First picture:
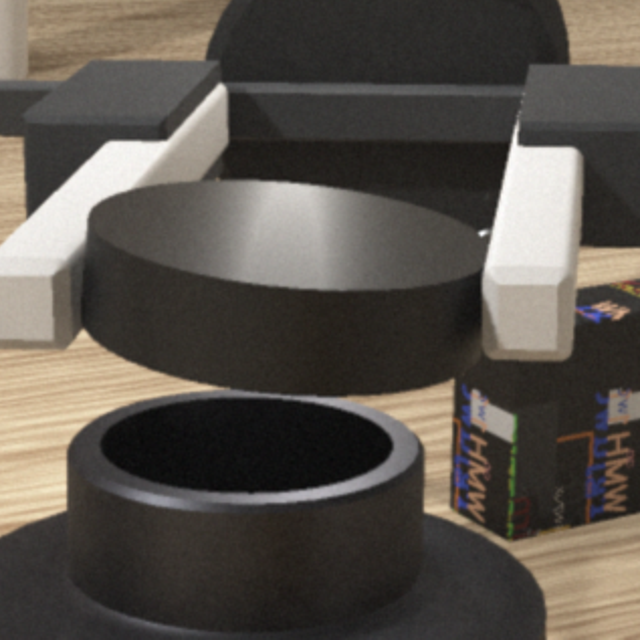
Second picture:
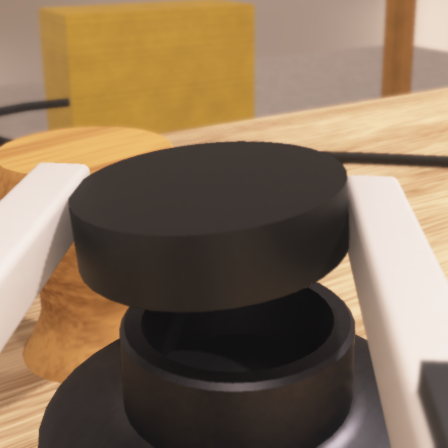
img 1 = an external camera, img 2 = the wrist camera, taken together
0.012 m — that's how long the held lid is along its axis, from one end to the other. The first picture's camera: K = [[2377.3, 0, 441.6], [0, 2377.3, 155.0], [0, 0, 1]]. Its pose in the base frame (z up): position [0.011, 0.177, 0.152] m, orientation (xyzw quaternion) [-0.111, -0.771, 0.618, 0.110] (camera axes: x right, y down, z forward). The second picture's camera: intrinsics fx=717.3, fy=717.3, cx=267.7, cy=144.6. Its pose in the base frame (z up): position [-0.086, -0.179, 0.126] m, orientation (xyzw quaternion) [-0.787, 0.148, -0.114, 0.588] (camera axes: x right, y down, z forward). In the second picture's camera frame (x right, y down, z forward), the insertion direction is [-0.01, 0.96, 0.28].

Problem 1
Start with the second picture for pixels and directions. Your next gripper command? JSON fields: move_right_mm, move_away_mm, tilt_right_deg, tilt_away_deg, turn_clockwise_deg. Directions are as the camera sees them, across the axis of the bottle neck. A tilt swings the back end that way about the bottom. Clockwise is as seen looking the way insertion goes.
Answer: {"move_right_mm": 3.7, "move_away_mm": -0.2, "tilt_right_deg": 4, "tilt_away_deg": 0, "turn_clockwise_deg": 0}
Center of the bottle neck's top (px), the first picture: (247,442)
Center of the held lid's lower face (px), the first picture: (281,331)
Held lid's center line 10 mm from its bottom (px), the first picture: (290,245)
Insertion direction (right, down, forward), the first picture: [-0.03, 0.98, 0.21]
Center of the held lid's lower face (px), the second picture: (215,245)
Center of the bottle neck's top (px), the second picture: (238,316)
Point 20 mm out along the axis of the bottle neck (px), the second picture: (237,208)
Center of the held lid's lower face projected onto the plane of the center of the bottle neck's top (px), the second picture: (216,316)
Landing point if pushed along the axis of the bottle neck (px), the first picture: (279,443)
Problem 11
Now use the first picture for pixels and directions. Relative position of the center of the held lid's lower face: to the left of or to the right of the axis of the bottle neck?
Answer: Right
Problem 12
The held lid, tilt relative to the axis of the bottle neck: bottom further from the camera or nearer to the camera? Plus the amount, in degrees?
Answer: Further, 1°
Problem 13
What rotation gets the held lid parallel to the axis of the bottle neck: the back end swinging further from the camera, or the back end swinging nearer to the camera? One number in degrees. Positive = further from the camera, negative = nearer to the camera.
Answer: 1
